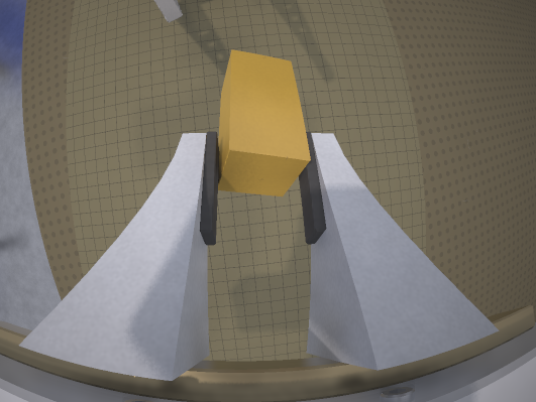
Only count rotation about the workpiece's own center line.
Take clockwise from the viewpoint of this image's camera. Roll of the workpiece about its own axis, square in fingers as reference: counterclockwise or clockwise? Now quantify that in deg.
Clockwise, 13°

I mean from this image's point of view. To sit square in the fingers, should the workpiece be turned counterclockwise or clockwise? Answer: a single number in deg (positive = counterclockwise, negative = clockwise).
13

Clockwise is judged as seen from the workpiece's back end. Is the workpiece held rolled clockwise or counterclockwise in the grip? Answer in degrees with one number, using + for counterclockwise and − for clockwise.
-13
